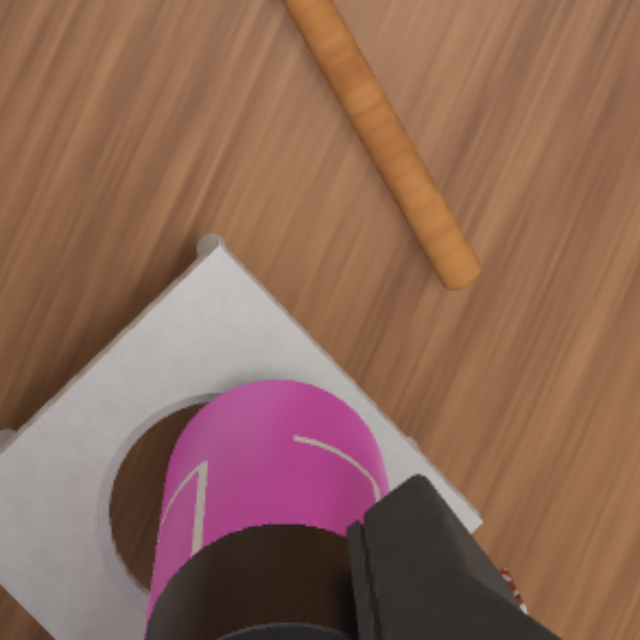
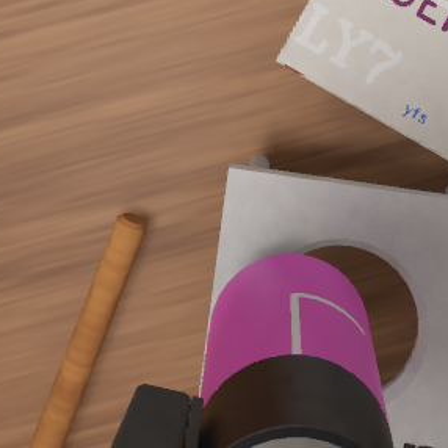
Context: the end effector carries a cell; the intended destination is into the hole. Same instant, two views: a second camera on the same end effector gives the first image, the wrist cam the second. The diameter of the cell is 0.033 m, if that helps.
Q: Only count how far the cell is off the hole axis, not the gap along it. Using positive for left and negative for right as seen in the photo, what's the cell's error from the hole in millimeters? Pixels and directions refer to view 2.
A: +10.8 mm
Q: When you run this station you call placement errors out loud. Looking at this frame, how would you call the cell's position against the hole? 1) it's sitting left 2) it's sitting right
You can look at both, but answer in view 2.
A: 1
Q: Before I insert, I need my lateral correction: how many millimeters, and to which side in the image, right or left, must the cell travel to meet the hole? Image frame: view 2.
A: 10.8 mm, right
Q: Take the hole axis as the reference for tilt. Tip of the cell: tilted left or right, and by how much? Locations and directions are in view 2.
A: Left by 3°
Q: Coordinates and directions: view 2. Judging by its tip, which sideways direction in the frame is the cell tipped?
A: Left
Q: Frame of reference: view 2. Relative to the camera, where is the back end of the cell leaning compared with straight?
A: Away from the camera
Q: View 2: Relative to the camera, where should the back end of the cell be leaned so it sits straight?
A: Toward the camera
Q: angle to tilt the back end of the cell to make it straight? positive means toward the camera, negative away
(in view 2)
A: +2°
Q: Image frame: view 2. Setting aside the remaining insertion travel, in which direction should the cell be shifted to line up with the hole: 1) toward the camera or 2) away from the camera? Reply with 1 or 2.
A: 2
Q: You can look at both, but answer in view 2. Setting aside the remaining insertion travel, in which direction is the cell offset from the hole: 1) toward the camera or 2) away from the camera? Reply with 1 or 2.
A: 1
